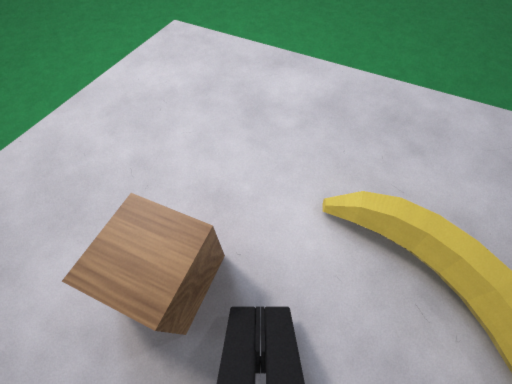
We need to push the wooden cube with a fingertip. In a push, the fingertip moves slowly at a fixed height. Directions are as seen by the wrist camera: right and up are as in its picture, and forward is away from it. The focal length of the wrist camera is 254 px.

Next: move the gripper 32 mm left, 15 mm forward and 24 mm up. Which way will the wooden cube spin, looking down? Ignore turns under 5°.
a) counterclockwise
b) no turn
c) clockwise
a

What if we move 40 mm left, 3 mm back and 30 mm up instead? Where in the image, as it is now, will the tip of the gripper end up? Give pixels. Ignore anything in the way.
[183, 260]
